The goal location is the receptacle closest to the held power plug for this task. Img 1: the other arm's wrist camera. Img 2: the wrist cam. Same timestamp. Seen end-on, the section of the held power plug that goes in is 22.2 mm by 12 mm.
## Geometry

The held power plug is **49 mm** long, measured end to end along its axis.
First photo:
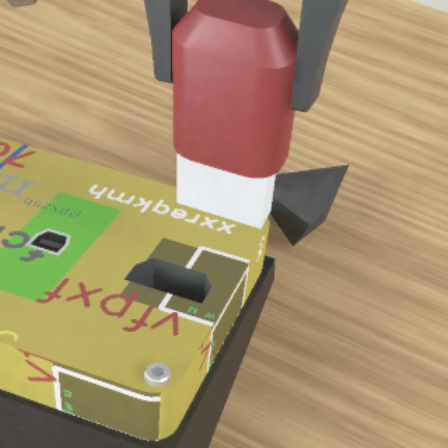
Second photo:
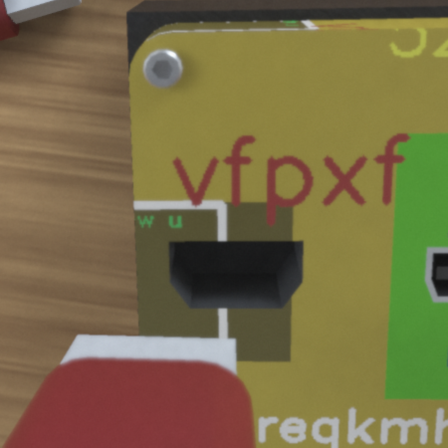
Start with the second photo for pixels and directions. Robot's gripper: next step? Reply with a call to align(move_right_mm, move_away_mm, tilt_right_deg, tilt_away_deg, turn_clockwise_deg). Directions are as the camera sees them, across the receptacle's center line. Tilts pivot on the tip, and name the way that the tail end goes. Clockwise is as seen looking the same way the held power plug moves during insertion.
align(11.4, -5.8, 1, 9, -1)
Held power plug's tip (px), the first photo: x=227, y=201
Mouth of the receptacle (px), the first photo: x=171, y=278
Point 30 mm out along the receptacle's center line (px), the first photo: x=177, y=182
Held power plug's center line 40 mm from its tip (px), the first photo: x=237, y=53
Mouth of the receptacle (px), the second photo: x=235, y=275
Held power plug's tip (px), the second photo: x=155, y=377
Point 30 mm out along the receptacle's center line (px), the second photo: x=240, y=362
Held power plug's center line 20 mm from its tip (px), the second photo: x=140, y=439
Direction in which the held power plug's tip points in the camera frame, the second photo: [0.06, -0.12, 0.99]
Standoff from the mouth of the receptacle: 25.4 mm
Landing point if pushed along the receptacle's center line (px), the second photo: x=167, y=302
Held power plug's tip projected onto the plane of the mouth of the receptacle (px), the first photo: x=218, y=280
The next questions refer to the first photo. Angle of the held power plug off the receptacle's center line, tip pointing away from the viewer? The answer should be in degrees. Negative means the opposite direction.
9
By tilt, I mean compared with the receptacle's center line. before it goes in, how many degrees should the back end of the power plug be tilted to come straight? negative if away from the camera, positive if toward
-9°
